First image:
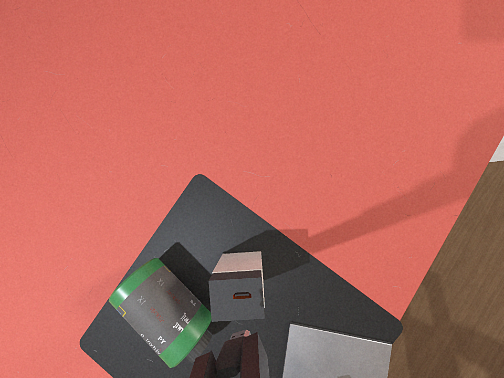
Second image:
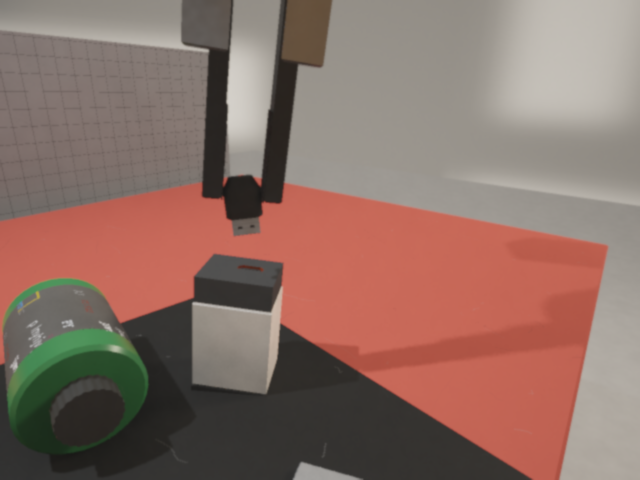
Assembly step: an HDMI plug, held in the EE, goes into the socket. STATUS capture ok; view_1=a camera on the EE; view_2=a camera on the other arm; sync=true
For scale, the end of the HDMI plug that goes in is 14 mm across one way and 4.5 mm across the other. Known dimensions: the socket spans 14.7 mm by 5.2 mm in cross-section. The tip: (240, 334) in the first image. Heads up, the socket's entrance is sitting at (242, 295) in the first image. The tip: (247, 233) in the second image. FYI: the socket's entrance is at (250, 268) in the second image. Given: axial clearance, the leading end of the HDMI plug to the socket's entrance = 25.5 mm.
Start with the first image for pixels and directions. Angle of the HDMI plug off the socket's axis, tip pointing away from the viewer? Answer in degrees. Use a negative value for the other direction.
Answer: -2.1
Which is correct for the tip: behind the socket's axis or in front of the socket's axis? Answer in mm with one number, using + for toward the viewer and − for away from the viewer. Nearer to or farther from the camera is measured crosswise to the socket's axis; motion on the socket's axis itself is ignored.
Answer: -13.0
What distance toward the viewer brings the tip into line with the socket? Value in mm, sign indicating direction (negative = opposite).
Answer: +13.0
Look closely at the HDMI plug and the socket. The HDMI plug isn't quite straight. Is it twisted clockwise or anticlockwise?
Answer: anticlockwise
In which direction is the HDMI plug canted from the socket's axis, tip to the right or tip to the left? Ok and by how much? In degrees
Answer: 9.0 degrees right
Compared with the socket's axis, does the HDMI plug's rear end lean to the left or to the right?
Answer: Left
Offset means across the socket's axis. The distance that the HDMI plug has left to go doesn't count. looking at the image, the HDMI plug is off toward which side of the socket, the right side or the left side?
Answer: the right side
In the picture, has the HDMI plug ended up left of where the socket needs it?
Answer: No
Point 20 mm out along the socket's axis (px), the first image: (239, 309)
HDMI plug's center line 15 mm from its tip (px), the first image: (234, 351)
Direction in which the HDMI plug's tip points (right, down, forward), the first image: [0.19, -0.01, 0.98]
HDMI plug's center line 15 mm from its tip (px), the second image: (243, 205)
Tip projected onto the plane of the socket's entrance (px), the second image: (244, 278)
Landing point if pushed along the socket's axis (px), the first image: (243, 312)
